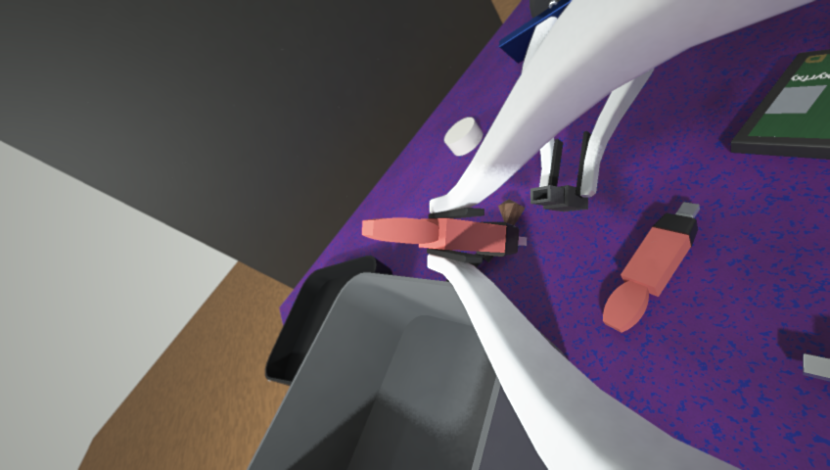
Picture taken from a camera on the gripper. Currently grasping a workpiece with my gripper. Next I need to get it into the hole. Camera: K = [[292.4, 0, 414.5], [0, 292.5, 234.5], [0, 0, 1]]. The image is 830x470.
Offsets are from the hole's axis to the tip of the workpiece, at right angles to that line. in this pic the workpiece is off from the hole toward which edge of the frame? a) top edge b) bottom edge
b
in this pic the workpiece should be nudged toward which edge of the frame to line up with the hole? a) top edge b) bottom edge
a
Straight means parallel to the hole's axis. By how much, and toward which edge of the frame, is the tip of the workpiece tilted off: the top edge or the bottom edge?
2° toward the bottom edge
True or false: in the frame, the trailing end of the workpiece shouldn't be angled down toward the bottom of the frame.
False
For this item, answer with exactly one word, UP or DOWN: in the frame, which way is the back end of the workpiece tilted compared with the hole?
UP
